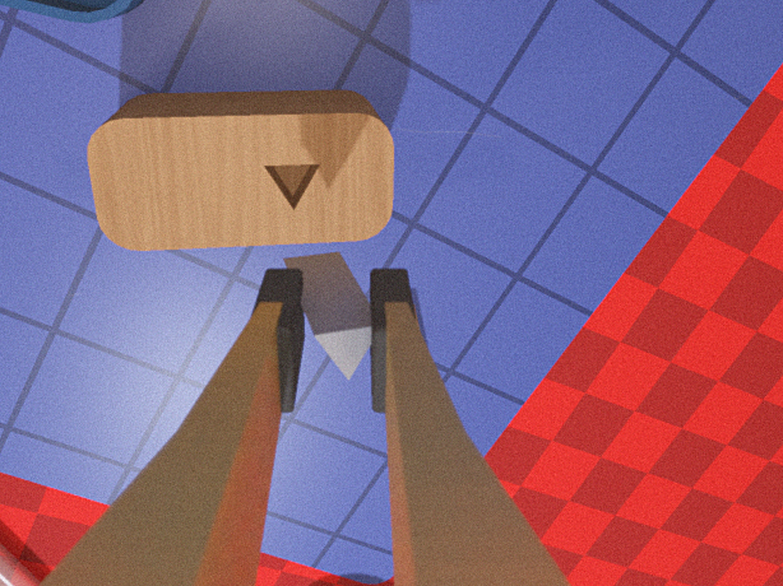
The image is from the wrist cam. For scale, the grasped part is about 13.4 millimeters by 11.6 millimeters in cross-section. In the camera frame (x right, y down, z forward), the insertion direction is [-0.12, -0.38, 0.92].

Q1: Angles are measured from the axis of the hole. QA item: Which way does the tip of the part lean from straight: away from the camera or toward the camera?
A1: The tip leans 3° toward the camera.
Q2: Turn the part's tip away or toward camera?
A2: away
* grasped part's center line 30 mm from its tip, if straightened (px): [319, 337]
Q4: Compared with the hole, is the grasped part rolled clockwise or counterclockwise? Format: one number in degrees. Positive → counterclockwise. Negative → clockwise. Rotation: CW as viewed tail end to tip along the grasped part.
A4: 0
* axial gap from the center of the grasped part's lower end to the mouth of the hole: 22.0 mm
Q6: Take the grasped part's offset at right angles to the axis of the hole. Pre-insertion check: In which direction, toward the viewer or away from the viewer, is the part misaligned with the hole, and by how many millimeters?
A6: Away from the viewer, 15.1 mm
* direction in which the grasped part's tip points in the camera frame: [-0.28, -0.40, 0.87]
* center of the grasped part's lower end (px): [311, 269]
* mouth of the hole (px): [292, 180]
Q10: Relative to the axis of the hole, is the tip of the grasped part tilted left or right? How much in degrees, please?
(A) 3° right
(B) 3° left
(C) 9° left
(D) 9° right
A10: C
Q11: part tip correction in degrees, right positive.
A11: 9
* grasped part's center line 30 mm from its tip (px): [345, 339]
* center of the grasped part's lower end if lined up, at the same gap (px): [295, 210]
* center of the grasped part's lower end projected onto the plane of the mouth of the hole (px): [307, 233]
